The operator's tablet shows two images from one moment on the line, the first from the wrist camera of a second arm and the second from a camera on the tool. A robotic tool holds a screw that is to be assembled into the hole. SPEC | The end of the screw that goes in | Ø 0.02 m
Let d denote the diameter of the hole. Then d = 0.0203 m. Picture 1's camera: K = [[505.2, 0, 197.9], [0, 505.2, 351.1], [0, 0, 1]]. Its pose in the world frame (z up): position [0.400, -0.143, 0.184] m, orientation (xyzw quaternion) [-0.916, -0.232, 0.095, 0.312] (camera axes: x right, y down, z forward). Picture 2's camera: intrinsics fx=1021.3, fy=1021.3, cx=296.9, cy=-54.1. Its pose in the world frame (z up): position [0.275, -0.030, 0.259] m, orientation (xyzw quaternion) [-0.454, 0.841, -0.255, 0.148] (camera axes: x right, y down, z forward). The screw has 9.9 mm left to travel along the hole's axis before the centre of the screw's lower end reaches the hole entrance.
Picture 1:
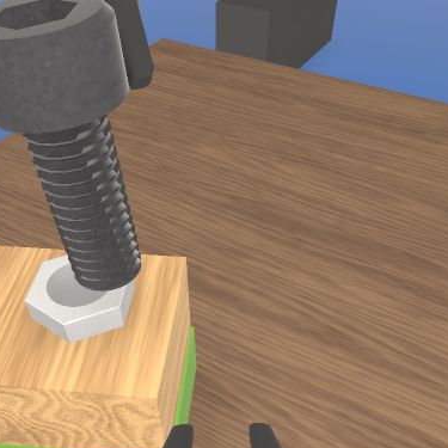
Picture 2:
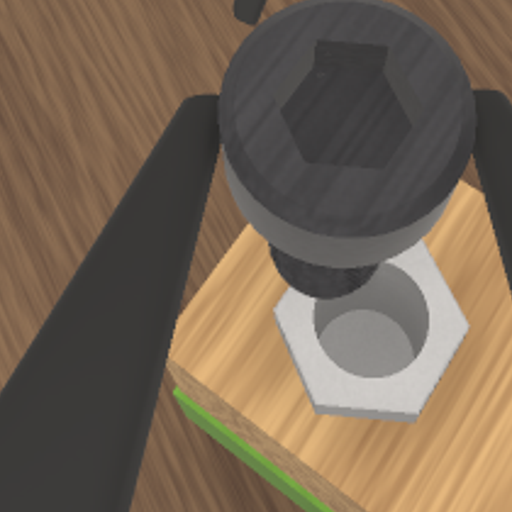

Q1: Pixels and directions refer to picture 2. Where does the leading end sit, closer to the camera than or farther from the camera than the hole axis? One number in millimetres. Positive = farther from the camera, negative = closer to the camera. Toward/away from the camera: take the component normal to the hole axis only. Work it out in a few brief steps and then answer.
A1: Picture 2: leading end at (325, 242), hole at (371, 316)
Picture 1: leading end at (109, 269), hole at (79, 283)
Let g be the gap along the axis, d the offset away from picture 2's camera, and s the offset to the right in picture 2
s ≈ -8.9 mm
In picture 2 it looks 10.4 mm out along the axis: 0.25 g + 0.96 d + 0.09 s = 10.4
In picture 1 it looks 1.5 mm out along the axis: 0.74 g - 0.67 d - 0.03 s = 1.5
Solving: g = 9.9 mm, d = 9.1 mm
So: 9.1

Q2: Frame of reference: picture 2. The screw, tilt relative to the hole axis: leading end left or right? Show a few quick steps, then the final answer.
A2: Leading end at (325, 242)
50 mm back along its center line: (341, 143)
If it were straight, that would be at (326, 120)
The difference has a component of 16.8 px right
At about 7.63 px/mm, that's 16.8 / 7.63 = 2.2 mm
Its back end leans asin(2.2 / 50) = 3° that way, so its leading end points left
So: left

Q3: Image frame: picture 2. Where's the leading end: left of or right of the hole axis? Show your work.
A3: Leading end at (325, 242), hole at (371, 316)
Gap along the axis ≈ 9.9 mm
Pushed straight in, it lands at (325, 260)
Its miss has a component of 50.2 px left
Scale that way ≈ 5.65 px/mm
Offset = 50.2 / 5.65 = 8.9 mm
So: left

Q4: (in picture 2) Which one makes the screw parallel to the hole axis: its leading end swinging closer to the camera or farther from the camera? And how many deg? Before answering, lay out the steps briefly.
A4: Leading end at (325, 242)
50 mm back along its center line: (341, 143)
If it were straight, that would be at (326, 120)
The difference has a component of 21.6 px closer to the camera
At about 7.08 px/mm, that's 21.6 / 7.08 = 3.1 mm
Its back end leans asin(3.1 / 50) = 4° that way, so its leading end points farther from the camera
So: 4° closer
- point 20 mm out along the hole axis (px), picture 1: (63, 231)
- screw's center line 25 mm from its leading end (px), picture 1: (86, 193)
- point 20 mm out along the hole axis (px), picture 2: (376, 283)
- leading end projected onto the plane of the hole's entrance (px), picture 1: (114, 293)
